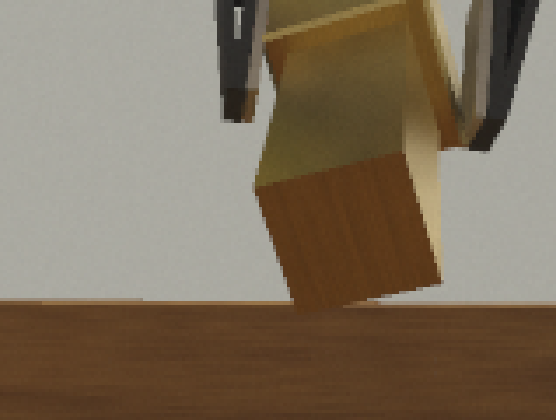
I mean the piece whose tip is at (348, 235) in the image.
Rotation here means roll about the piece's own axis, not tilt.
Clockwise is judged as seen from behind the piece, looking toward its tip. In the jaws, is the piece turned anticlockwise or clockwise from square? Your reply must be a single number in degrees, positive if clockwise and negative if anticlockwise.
+25.0
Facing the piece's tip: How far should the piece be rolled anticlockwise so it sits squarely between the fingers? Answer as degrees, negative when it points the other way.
-25.0
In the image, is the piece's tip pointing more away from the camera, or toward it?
Toward
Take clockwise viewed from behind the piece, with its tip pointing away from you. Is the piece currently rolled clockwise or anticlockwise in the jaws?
Clockwise
